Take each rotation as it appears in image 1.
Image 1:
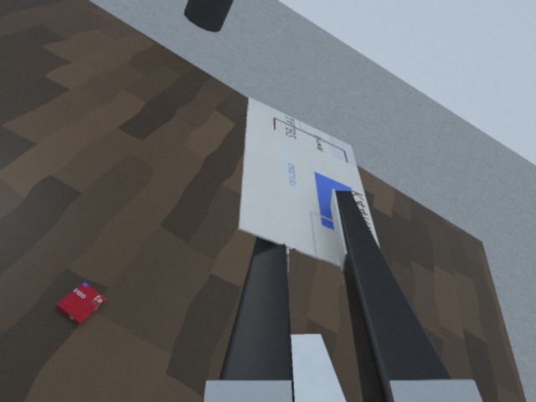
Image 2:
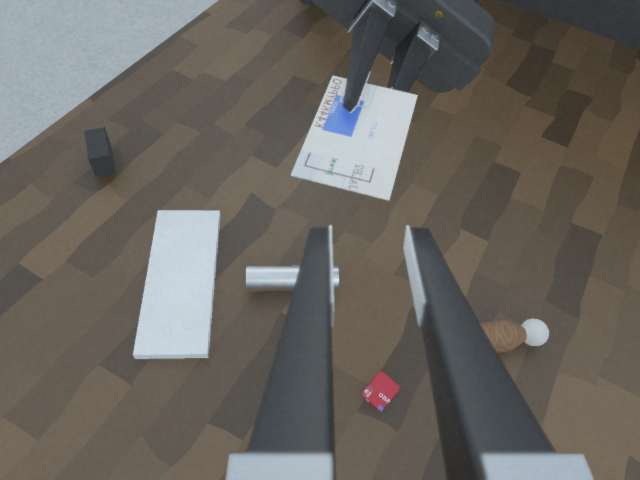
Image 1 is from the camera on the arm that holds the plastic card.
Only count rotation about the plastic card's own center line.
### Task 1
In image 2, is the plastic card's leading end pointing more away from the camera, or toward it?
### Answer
toward
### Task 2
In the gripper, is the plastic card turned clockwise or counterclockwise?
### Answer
clockwise
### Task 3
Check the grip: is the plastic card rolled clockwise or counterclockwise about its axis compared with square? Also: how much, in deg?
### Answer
clockwise, 27°
